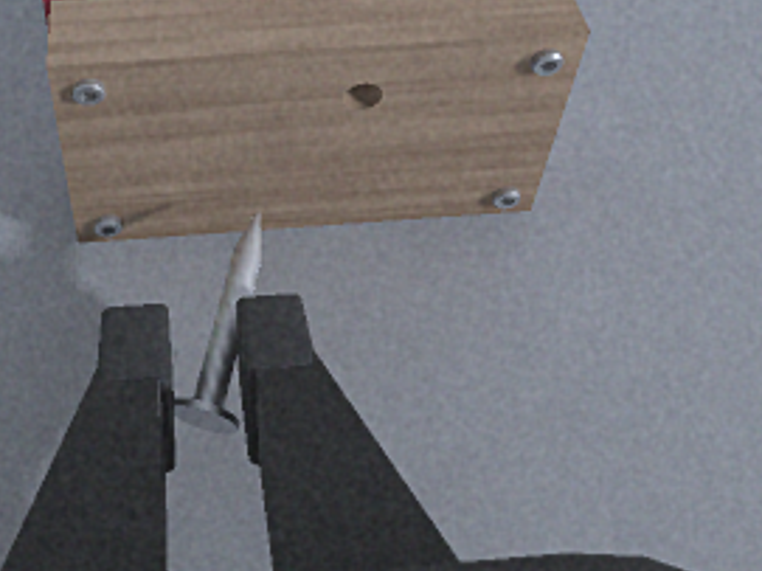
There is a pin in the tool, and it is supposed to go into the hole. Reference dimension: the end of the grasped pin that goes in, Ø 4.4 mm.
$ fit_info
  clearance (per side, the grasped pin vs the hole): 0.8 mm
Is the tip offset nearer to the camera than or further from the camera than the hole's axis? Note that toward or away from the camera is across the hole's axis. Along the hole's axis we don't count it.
further

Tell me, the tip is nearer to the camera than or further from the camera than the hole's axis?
further

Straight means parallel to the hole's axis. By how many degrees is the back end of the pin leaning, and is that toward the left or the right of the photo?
20.9°, toward the left.

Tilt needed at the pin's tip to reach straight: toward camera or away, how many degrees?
Away, 5.1°

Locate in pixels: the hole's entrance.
[362, 96]

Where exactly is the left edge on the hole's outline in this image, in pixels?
[343, 100]

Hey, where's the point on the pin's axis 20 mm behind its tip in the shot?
[224, 341]

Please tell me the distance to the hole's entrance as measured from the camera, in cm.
15.6 cm

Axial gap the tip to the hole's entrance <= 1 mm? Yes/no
no

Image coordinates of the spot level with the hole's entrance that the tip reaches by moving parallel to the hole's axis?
[253, 173]
